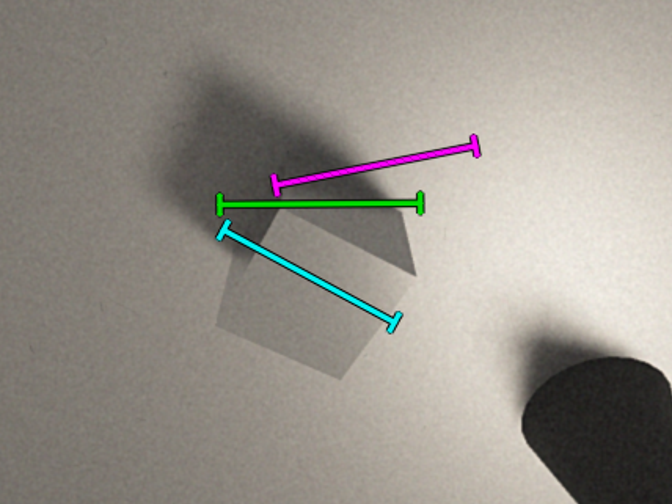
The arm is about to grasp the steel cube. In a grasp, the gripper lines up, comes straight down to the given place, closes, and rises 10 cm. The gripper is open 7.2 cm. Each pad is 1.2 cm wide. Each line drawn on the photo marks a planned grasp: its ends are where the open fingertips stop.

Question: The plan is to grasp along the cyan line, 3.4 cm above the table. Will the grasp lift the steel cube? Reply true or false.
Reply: true
